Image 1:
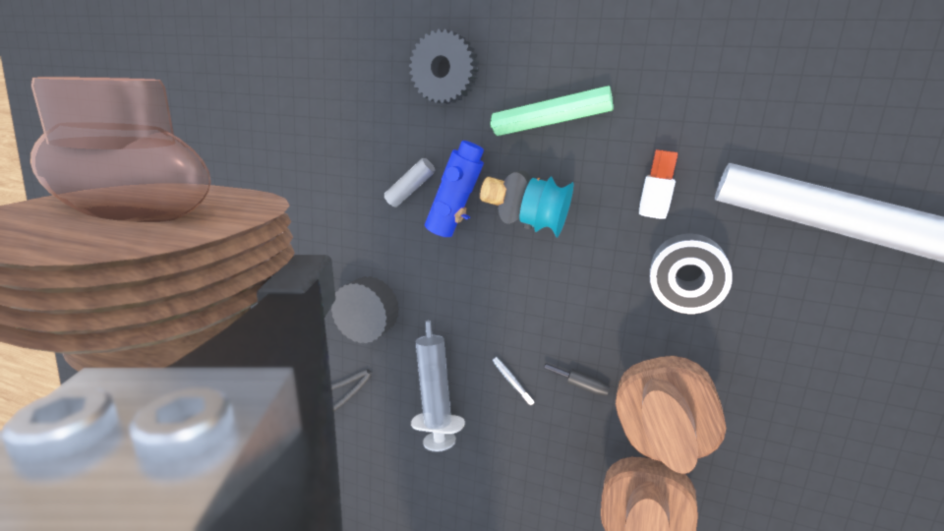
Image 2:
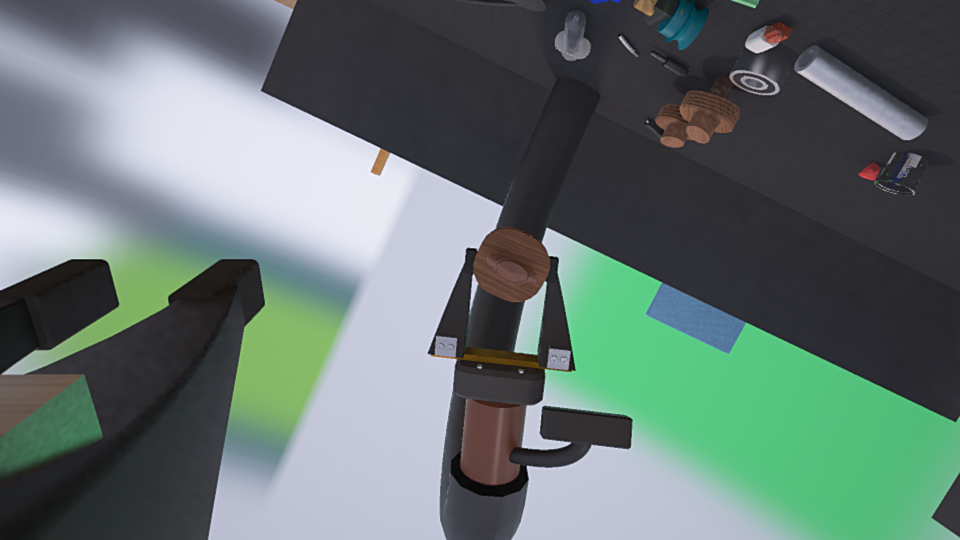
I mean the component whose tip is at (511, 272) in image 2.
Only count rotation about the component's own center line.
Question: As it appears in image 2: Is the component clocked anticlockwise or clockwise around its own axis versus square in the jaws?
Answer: Clockwise

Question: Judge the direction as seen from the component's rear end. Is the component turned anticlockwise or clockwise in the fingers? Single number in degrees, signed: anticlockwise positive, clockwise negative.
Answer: 19.4

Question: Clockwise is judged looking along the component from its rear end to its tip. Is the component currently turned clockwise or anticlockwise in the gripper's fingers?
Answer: Anticlockwise

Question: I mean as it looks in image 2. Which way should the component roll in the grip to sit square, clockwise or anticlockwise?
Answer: Anticlockwise
